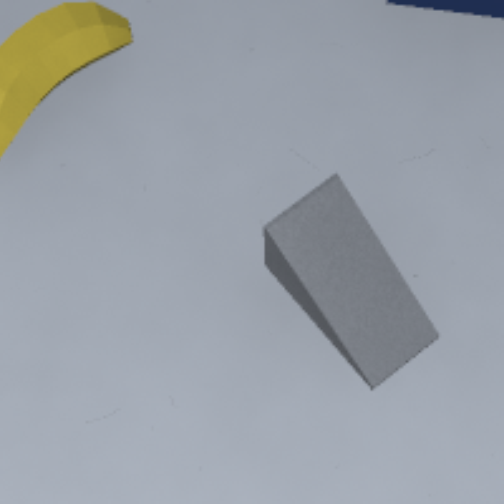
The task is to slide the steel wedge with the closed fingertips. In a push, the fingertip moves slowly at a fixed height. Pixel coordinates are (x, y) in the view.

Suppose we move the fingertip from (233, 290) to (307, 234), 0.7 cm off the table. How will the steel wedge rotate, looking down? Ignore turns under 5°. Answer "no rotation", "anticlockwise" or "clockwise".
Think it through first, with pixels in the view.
In the view, it goes mostly right.
The center of mass is at (337, 271). Projected to the push's height, it's at (336, 278).
The push's line passes above the center of mass.
Pushing right, above the center of mass, turns it clockwise.
Answer: clockwise
